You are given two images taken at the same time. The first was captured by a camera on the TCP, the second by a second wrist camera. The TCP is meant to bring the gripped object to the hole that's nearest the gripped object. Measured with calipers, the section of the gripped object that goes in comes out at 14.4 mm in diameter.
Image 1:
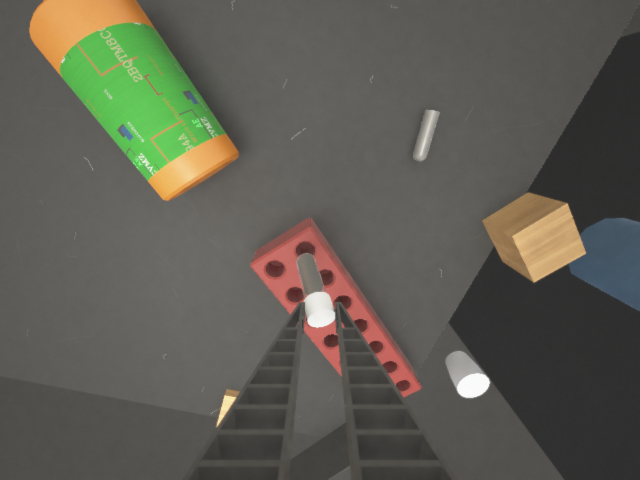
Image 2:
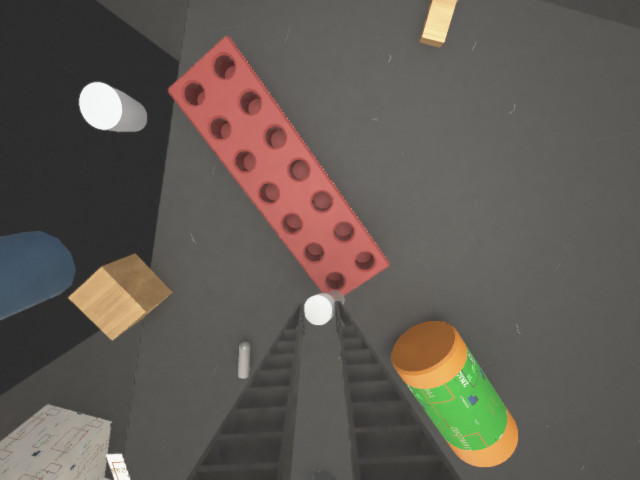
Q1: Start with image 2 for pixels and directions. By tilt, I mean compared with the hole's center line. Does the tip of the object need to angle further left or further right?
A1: Further left

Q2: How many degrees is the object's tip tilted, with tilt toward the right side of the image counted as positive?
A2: 12°

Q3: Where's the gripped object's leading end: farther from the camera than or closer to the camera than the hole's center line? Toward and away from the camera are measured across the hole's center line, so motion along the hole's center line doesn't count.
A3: Farther

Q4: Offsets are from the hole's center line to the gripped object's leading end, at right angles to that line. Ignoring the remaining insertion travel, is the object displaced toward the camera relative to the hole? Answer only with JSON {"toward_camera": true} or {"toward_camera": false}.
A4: {"toward_camera": false}

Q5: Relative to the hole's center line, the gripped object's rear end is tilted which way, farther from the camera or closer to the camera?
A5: Closer

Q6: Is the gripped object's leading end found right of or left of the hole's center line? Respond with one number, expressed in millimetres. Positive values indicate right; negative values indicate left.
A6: 0

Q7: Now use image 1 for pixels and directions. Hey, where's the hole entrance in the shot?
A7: [305, 251]

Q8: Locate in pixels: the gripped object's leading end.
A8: [305, 259]

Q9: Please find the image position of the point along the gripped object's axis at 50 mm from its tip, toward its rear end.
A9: [321, 315]

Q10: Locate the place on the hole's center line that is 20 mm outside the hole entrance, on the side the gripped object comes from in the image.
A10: [305, 261]

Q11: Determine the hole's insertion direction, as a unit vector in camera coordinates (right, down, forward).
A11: [-0.05, -0.36, 0.93]

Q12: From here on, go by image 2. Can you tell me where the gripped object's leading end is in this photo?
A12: [335, 299]

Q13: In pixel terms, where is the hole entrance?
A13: [335, 281]

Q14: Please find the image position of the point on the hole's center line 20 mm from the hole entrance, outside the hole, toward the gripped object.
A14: [335, 290]

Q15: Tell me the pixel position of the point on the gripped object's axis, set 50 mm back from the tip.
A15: [318, 309]

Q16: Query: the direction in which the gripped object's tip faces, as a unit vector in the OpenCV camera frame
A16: [0.25, 0.09, 0.96]

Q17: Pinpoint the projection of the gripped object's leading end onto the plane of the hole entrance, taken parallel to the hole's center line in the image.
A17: [335, 286]

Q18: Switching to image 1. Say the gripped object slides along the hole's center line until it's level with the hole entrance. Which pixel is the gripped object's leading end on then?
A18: [305, 246]
